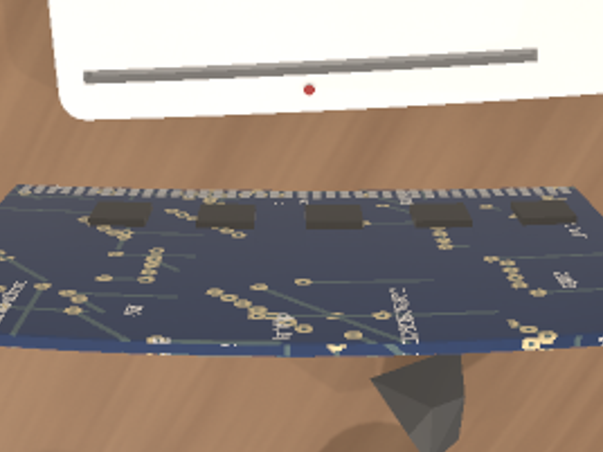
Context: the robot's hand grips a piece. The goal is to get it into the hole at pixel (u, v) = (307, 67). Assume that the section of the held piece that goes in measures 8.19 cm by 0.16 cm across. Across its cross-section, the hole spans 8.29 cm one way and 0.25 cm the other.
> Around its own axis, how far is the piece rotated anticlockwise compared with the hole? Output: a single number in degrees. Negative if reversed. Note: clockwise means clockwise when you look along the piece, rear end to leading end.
-4
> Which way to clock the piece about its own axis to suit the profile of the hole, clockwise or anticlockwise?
Anticlockwise
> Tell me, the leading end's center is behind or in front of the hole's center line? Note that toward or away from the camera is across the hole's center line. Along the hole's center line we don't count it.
Behind
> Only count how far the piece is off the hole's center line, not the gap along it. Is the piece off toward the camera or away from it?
away
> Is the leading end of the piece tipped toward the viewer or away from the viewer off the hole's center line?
Away
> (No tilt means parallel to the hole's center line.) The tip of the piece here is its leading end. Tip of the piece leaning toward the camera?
No
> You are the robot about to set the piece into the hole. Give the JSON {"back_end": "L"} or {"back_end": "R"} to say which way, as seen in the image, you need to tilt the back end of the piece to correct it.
{"back_end": "L"}
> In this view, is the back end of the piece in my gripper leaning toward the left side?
No
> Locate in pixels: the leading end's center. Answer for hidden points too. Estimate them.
(295, 195)
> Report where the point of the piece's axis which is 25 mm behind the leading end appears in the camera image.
(295, 255)
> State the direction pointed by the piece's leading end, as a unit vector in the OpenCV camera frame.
[-0.05, -0.07, 1.00]
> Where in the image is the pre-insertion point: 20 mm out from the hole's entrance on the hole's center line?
(303, 99)
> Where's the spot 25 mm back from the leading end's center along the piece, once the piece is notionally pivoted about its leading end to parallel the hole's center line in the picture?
(285, 270)
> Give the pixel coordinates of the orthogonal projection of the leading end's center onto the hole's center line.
(297, 138)
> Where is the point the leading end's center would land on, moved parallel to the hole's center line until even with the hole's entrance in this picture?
(306, 114)
